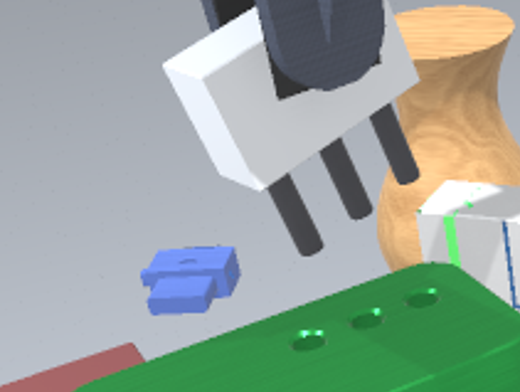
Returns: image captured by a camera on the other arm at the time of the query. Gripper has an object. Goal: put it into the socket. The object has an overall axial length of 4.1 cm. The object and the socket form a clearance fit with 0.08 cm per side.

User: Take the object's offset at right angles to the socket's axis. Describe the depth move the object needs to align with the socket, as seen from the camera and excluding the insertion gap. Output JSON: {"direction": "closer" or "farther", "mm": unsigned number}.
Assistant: {"direction": "closer", "mm": 4.8}
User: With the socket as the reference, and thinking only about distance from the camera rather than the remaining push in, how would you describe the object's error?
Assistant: Further from the camera than the target
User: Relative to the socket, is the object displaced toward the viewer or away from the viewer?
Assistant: Away from the viewer
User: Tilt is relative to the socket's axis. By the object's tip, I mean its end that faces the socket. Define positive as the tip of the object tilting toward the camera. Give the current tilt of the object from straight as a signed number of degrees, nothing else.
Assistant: -4.2
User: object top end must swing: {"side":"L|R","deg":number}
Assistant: {"side":"R","deg":12.4}
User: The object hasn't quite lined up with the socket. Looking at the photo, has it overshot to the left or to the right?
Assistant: It has overshot to the right.
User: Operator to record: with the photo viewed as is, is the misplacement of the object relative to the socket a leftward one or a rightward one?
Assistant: Rightward
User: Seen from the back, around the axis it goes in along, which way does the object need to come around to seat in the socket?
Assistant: Clockwise
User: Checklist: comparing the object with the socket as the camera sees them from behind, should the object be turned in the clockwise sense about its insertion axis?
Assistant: Yes
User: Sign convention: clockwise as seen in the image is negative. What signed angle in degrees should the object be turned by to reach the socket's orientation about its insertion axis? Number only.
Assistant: -10.4
